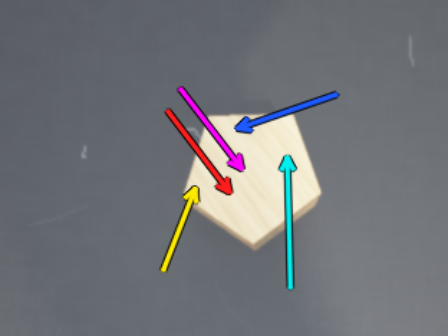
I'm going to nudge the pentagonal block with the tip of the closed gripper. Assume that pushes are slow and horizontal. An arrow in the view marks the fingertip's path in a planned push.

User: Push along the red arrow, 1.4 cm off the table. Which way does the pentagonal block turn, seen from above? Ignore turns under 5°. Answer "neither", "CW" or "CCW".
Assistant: CCW
